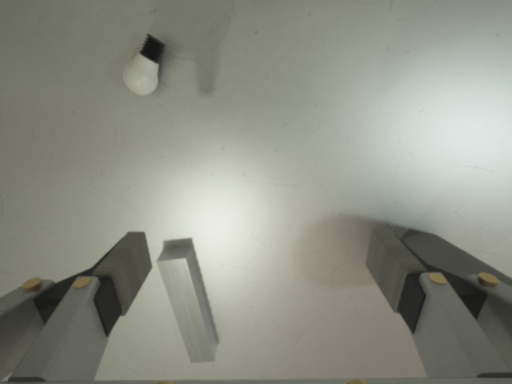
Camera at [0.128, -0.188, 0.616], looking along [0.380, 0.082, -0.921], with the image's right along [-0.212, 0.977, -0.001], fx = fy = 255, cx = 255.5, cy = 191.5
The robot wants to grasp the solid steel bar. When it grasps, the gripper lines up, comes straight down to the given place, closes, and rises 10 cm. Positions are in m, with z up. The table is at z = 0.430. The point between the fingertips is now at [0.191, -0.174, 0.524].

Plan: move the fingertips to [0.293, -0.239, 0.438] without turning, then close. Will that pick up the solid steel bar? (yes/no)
yes

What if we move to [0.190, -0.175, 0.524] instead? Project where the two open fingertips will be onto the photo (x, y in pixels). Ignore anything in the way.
[146, 247] and [366, 244]
